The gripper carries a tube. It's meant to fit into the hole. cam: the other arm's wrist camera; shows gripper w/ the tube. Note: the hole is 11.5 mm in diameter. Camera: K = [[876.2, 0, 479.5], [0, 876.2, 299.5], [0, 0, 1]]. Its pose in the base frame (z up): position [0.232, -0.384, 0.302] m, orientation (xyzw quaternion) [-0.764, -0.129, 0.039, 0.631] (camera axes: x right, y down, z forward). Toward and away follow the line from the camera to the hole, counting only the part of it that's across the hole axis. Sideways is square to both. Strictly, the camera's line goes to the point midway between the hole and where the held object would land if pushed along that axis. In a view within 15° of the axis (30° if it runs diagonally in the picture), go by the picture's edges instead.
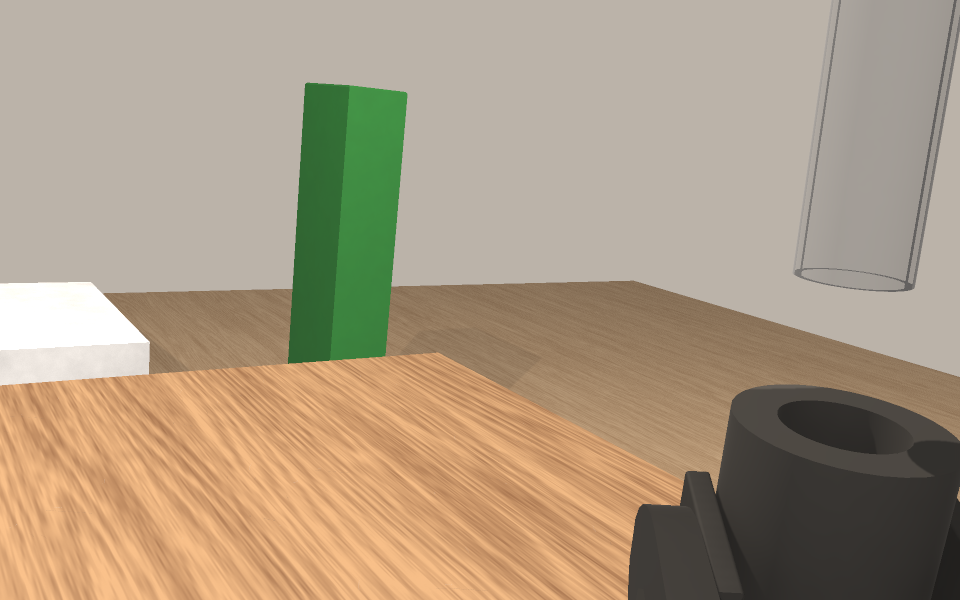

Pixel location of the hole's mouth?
(843, 425)

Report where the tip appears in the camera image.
(852, 279)

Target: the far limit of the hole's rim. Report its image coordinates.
(847, 405)

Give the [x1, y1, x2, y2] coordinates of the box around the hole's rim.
[777, 400, 913, 454]

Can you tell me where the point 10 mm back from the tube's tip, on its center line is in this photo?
(870, 164)

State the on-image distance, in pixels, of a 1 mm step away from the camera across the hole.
3.9

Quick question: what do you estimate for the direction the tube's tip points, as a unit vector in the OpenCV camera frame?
[-0.06, 0.97, 0.23]

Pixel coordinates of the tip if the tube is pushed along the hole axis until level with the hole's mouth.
(824, 416)

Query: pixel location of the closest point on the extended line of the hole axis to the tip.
(873, 285)

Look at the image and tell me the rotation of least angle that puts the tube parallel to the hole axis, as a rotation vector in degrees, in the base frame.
[2, 2, 0]

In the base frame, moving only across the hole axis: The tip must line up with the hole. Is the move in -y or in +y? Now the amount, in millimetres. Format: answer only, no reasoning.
1.5 mm -y

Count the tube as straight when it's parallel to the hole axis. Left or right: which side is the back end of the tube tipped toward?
Left

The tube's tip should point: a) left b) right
a

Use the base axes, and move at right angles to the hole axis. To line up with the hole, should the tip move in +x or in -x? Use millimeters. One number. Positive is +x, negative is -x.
1.5

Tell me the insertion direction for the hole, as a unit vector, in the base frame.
[0.00, 0.08, -1.00]

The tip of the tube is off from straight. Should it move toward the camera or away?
away

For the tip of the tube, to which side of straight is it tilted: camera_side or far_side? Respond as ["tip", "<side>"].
["tip", "camera_side"]

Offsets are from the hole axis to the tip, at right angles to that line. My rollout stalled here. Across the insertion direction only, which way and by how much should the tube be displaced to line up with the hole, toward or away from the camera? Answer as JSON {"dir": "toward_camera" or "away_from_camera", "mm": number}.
{"dir": "toward_camera", "mm": 1.2}

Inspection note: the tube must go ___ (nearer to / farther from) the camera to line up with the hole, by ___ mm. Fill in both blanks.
Nearer to, 1.2 mm
